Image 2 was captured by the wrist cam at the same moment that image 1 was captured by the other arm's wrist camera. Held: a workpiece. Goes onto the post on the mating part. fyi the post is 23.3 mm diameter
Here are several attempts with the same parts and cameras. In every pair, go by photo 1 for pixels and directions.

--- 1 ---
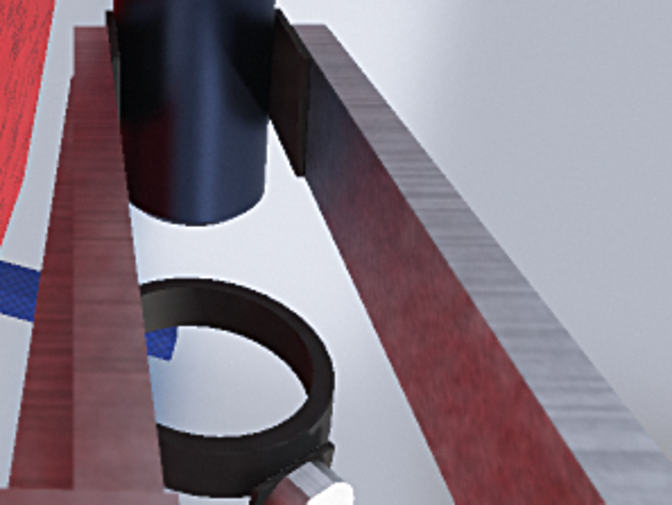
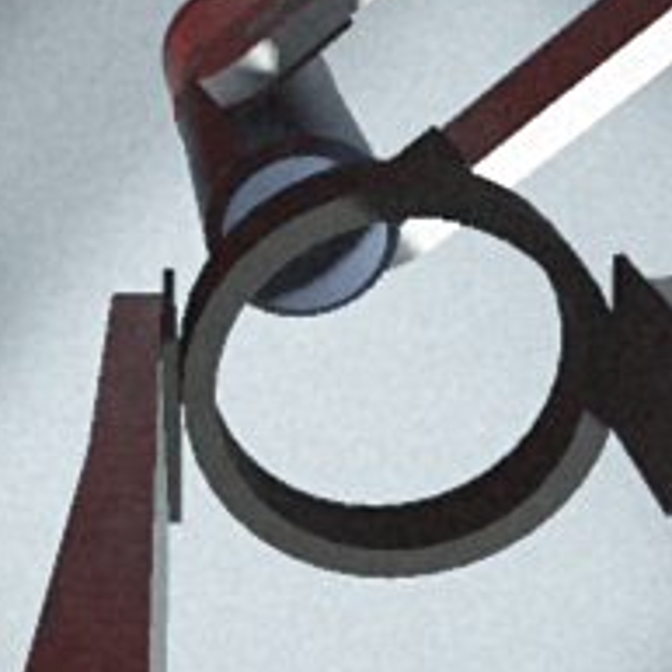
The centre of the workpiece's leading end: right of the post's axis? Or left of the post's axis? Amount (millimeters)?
Right, 3 mm
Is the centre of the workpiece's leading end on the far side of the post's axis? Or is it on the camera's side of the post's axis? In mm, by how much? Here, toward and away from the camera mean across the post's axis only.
Camera's side, 2 mm
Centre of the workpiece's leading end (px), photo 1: (203, 354)
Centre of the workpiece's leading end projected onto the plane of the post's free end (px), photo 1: (208, 199)

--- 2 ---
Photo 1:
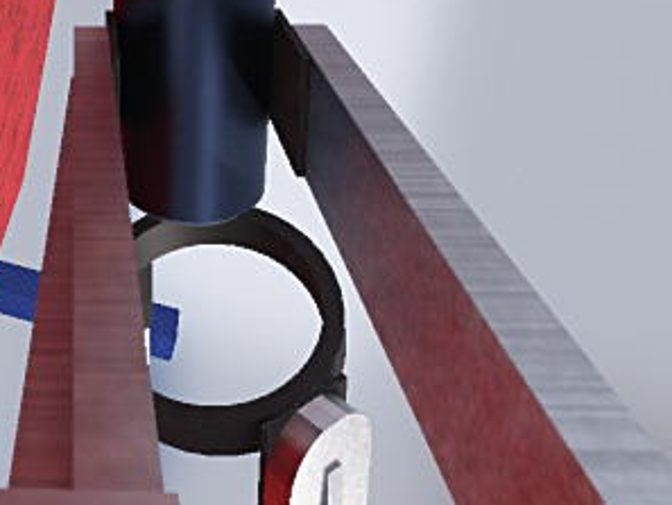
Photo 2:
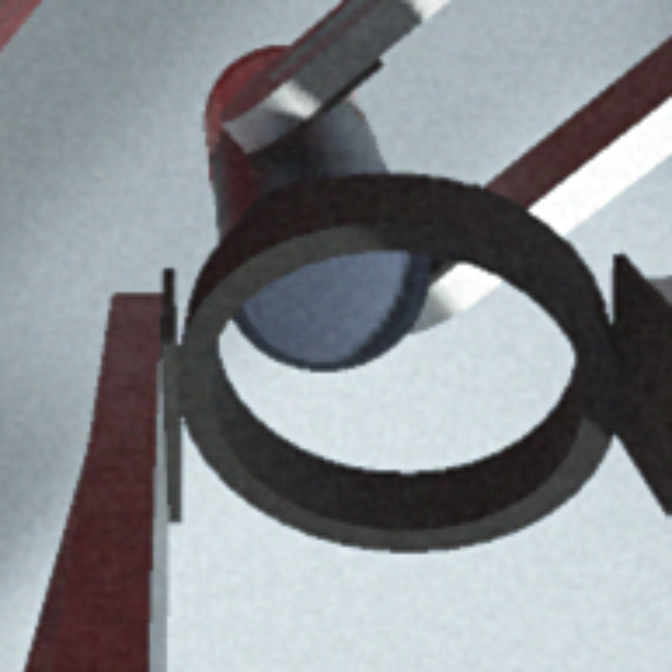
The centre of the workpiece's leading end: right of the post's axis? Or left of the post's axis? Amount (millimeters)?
Right, 4 mm
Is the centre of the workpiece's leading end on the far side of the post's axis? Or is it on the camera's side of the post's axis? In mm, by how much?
Camera's side, 3 mm
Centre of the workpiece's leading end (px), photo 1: (208, 301)
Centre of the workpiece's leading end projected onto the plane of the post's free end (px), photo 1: (212, 203)

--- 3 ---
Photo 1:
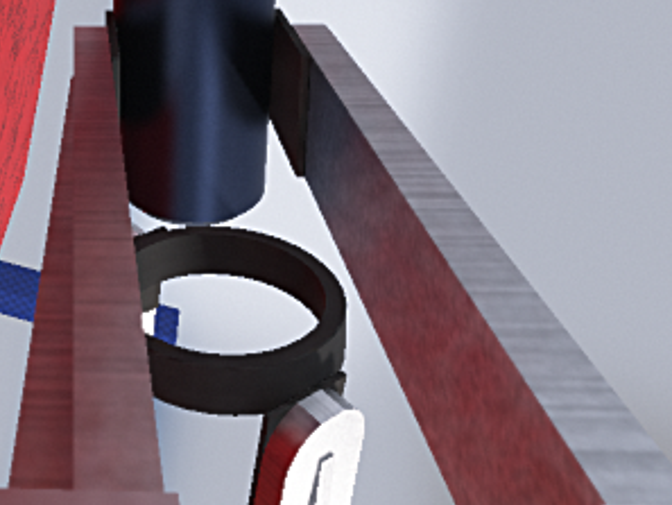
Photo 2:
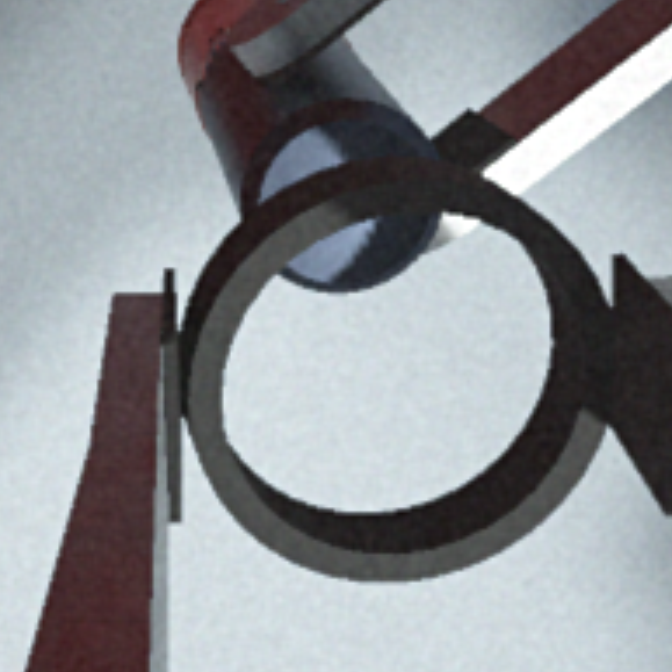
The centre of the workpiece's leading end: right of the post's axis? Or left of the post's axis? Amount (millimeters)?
Right, 5 mm
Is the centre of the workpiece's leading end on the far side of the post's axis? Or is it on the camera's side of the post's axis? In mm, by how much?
Far side, 7 mm
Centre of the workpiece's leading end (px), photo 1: (218, 288)
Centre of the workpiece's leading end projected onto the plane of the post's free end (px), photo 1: (223, 171)

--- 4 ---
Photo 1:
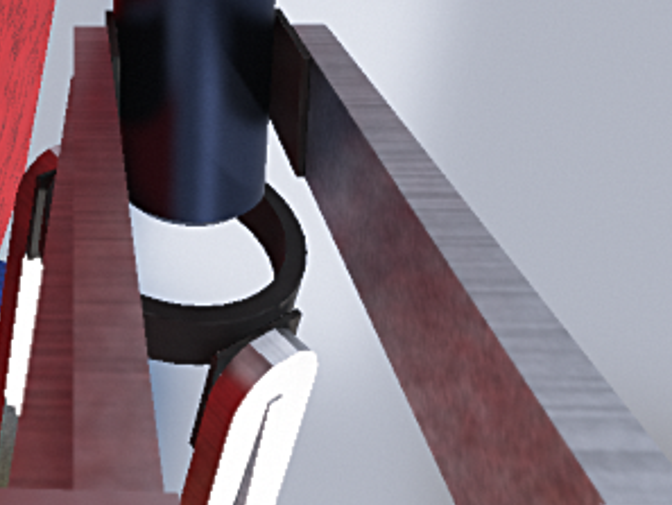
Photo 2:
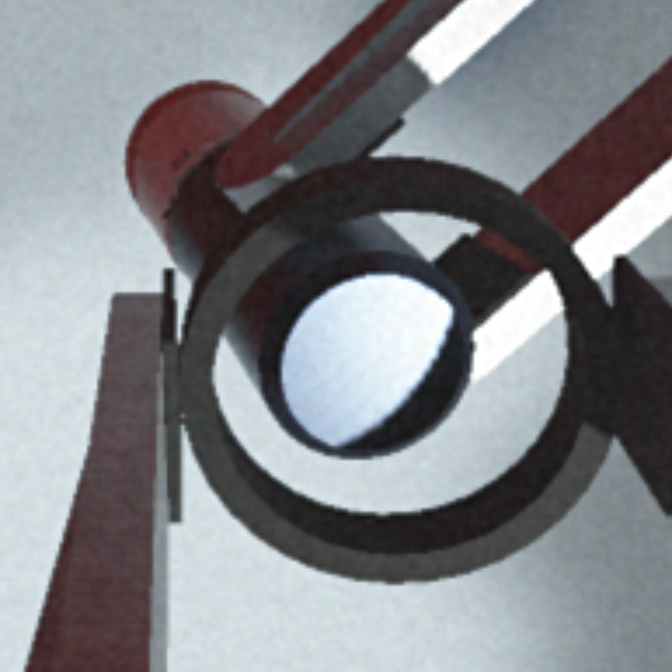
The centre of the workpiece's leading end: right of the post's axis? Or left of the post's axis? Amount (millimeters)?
Left, 2 mm
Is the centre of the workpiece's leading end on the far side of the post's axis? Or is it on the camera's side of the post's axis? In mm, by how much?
Camera's side, 2 mm
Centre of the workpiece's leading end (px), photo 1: (174, 219)
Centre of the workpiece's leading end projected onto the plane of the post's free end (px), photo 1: (174, 196)

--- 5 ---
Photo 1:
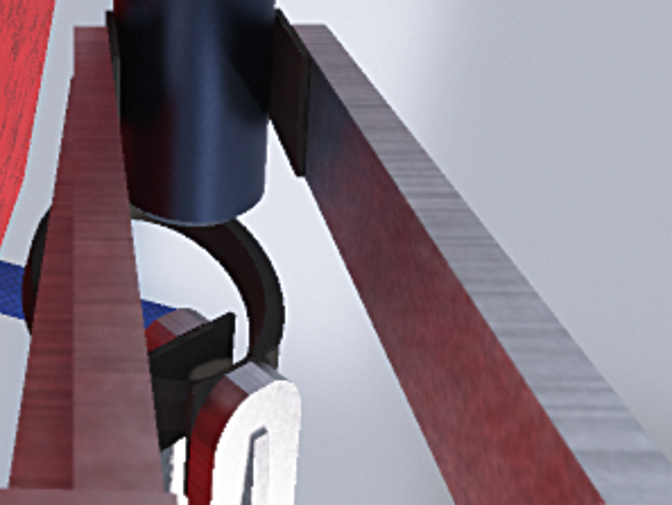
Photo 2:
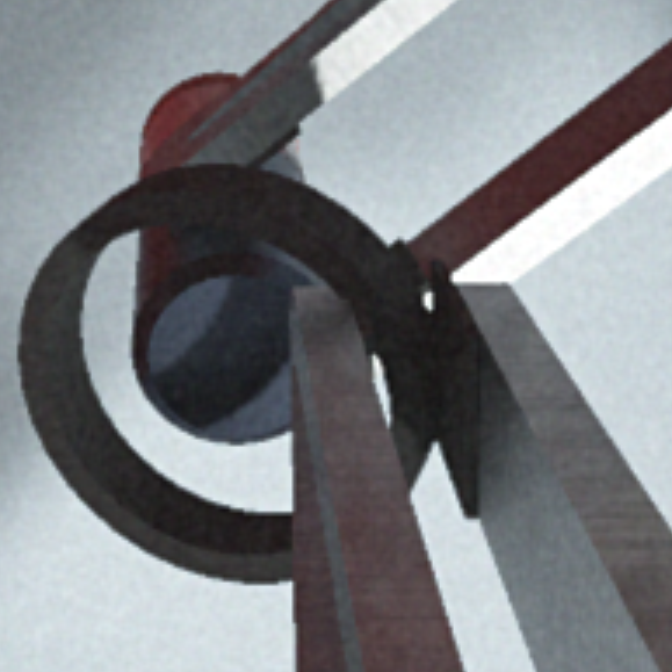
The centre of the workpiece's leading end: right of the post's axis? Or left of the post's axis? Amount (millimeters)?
Left, 4 mm
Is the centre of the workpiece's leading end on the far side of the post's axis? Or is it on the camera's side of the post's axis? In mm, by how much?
Camera's side, 4 mm
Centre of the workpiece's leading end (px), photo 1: (157, 276)
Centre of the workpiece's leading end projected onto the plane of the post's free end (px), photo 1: (158, 203)

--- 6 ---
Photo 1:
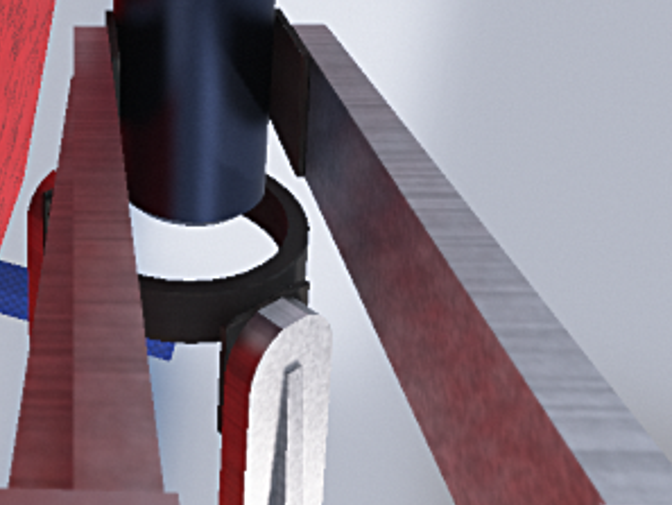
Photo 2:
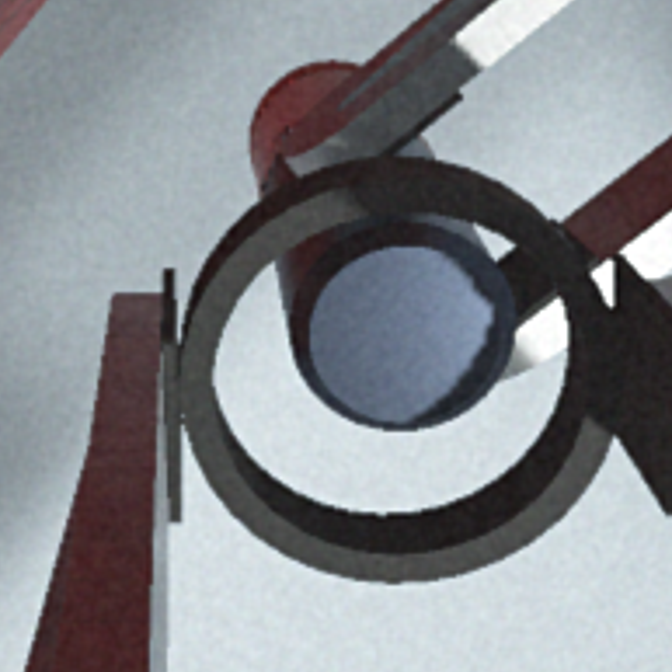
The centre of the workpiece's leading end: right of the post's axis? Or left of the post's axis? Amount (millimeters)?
Left, 2 mm
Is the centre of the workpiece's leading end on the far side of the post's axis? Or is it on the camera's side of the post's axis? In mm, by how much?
Far side, 2 mm
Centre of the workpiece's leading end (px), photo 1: (175, 212)
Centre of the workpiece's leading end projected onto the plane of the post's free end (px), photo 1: (176, 184)
